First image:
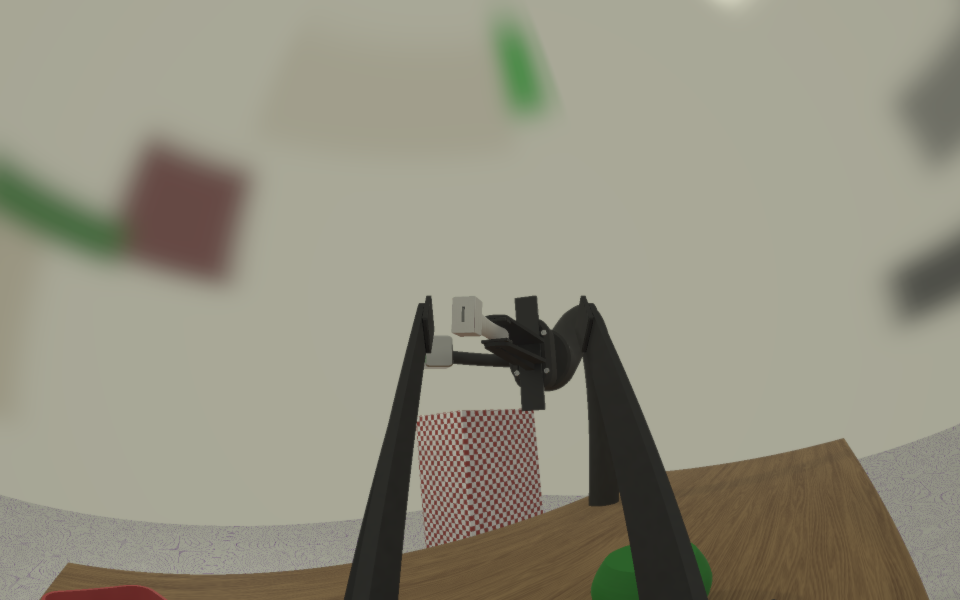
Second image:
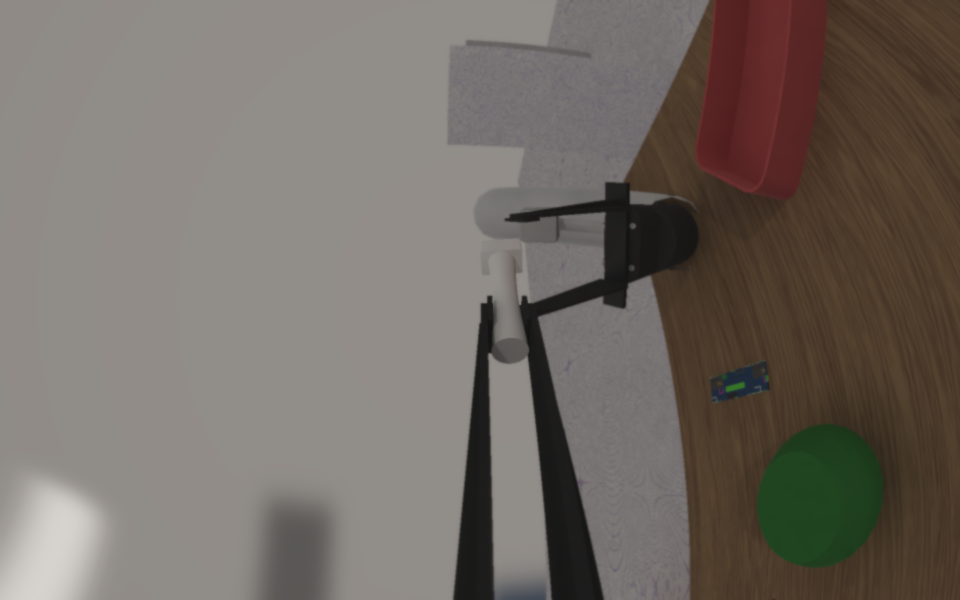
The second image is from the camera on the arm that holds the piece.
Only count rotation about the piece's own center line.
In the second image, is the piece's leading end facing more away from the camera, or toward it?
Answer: away

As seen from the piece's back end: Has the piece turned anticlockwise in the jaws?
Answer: yes

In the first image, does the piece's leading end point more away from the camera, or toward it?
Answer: toward
